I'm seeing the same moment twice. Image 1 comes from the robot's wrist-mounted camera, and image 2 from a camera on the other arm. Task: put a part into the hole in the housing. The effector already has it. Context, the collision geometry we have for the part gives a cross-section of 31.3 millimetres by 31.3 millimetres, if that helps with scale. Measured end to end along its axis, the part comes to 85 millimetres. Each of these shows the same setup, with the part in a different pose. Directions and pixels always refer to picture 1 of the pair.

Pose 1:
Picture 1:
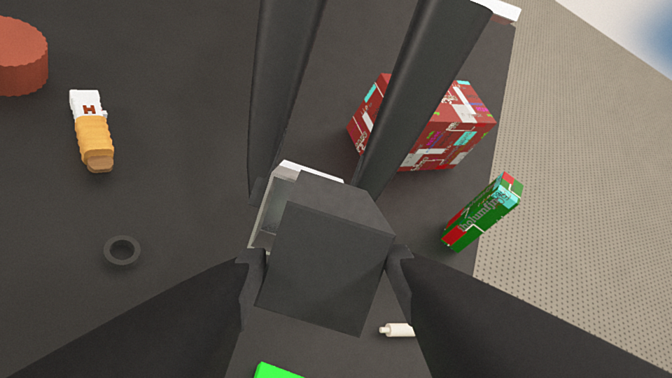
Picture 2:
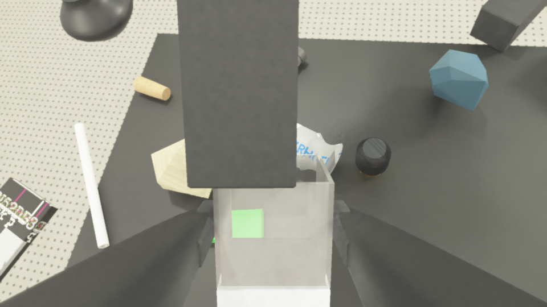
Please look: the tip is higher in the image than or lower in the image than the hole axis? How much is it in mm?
5.1 mm higher
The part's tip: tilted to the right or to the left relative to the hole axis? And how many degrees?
0°
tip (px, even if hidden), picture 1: (323, 212)
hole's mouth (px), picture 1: (297, 223)

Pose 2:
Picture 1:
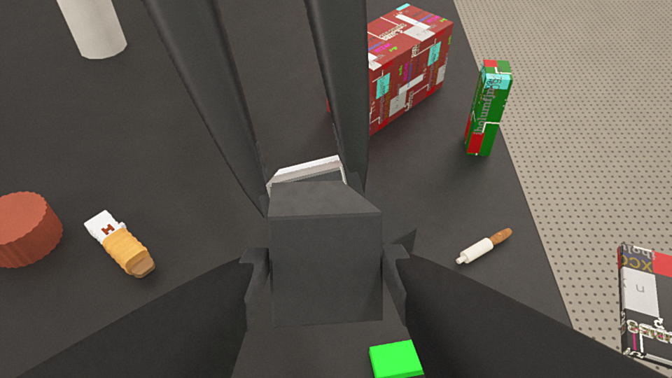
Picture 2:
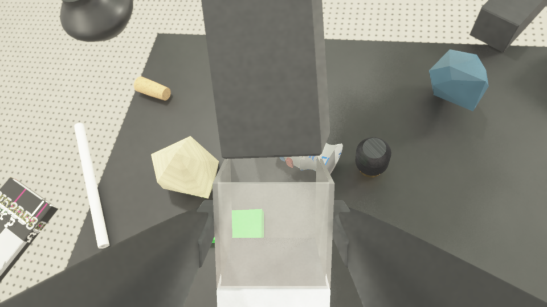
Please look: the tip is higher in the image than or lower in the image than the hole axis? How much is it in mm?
0.5 mm higher
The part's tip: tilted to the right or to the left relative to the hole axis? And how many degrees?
5° left
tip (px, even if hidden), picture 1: (307, 215)
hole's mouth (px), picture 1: (314, 213)

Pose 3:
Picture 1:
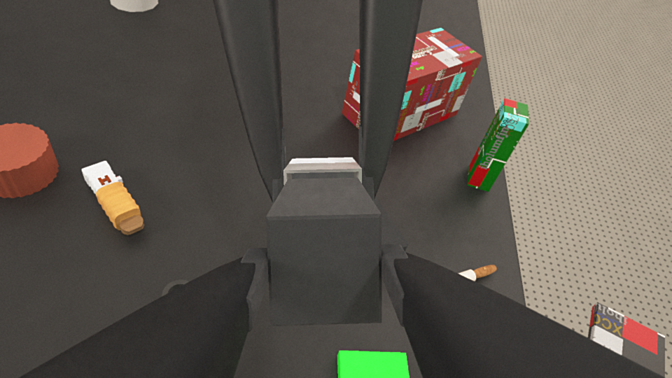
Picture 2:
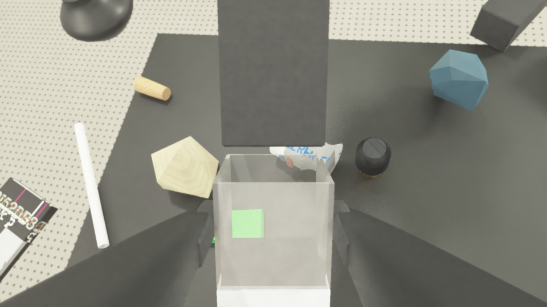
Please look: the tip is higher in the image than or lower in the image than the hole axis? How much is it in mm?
0.0 mm
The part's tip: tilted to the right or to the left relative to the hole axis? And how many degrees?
0°
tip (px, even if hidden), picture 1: (323, 212)
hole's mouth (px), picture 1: (323, 207)

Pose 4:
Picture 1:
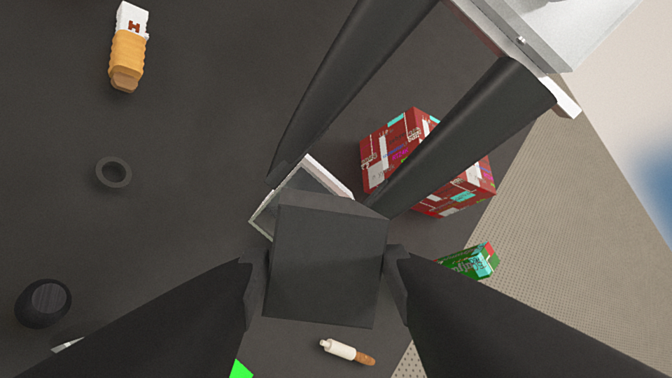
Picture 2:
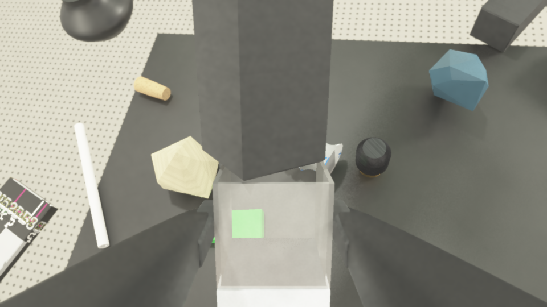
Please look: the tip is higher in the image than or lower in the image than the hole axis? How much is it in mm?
3.0 mm lower
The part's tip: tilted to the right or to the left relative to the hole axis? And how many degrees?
4° left
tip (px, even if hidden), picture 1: (310, 226)
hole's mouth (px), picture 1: (304, 218)

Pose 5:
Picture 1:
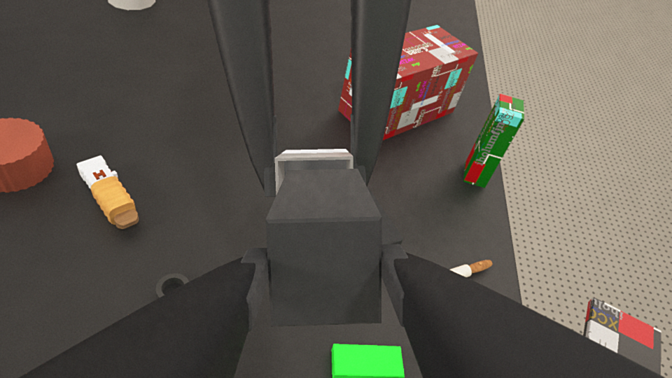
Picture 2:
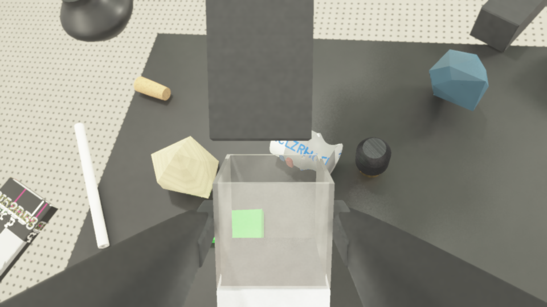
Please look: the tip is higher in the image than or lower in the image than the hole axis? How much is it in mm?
1.6 mm lower
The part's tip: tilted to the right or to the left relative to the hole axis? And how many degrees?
0°
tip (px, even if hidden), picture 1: (323, 203)
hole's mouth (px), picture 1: (315, 195)
